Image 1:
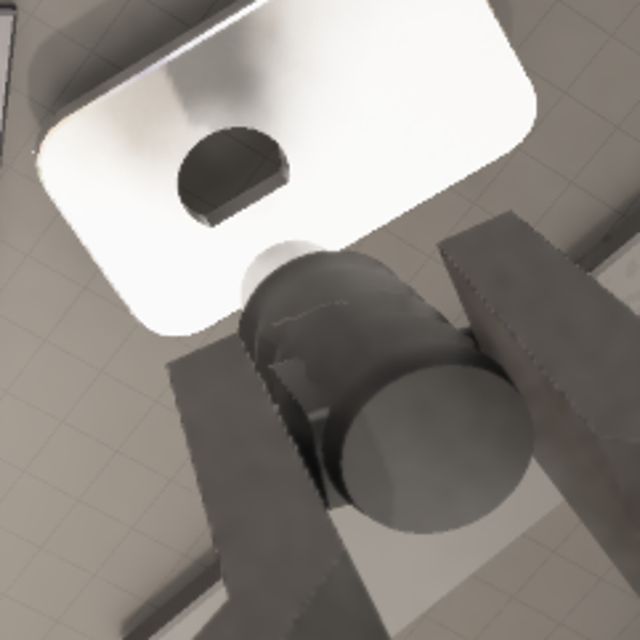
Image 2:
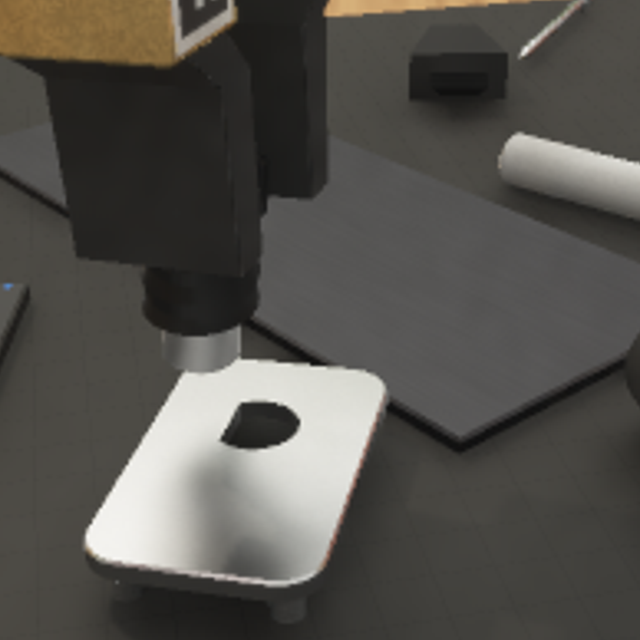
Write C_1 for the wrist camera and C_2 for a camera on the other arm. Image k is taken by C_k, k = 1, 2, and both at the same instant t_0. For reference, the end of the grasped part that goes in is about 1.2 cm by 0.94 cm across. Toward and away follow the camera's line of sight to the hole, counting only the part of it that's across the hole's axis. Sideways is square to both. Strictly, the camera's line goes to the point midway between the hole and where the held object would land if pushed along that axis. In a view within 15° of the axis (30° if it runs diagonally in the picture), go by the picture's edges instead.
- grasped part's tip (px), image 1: (290, 289)
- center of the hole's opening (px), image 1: (233, 179)
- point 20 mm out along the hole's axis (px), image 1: (293, 269)
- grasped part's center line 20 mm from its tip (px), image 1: (370, 376)
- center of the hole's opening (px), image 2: (255, 424)
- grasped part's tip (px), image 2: (200, 350)
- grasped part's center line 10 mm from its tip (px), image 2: (201, 295)
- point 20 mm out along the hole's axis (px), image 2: (249, 309)
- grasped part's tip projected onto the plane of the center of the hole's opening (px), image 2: (205, 414)
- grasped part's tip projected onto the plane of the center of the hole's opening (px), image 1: (257, 237)
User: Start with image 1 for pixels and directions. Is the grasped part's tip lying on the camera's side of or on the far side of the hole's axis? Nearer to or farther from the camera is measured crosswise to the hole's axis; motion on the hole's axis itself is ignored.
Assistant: far side
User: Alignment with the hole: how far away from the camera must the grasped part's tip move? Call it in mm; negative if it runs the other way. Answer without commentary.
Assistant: -8
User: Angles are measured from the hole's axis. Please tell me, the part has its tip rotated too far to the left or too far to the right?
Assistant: Too far to the left.
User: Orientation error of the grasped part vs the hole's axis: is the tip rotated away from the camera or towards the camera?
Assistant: away
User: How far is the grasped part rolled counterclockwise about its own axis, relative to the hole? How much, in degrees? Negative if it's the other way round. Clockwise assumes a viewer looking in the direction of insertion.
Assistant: -19
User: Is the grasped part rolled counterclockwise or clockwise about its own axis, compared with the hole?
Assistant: clockwise
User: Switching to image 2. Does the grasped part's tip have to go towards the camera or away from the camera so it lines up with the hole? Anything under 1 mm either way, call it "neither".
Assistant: towards
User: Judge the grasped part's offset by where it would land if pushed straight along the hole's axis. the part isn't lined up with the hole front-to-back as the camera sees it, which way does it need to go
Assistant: forward, toward the camera
